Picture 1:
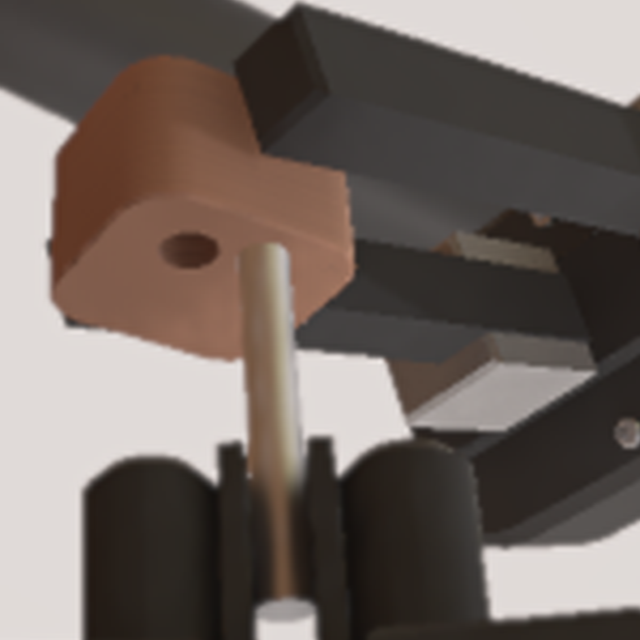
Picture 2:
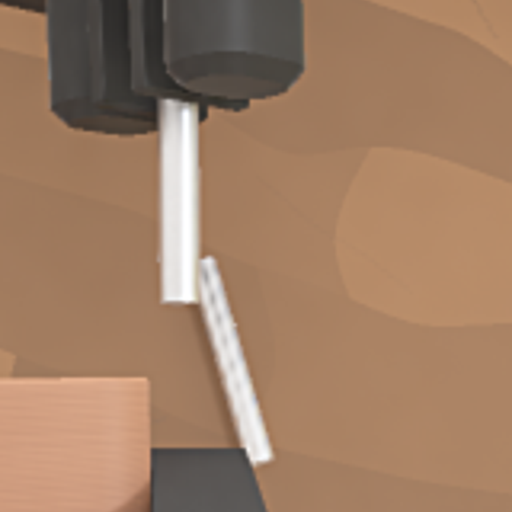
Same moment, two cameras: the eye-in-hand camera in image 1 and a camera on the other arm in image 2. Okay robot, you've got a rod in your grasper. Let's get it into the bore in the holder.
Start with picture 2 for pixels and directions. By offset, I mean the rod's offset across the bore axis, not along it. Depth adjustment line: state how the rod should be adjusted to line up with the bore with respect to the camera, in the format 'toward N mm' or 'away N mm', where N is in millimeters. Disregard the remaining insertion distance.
toward 1.3 mm
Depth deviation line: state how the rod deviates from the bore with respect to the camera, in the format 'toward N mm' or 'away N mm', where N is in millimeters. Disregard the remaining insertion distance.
away 1.3 mm
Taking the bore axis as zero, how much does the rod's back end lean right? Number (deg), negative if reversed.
1
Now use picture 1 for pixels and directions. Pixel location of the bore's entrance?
[188, 251]
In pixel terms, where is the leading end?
[263, 258]
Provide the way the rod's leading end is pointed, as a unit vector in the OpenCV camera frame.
[-0.03, -0.80, 0.60]
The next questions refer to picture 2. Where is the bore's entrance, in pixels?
[70, 382]
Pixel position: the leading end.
[179, 302]
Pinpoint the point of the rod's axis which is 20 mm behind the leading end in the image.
[178, 140]
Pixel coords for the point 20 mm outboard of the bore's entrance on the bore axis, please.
[66, 218]
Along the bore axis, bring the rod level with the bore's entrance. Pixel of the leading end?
[181, 379]
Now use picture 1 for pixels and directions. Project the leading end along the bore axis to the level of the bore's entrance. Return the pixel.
[258, 180]
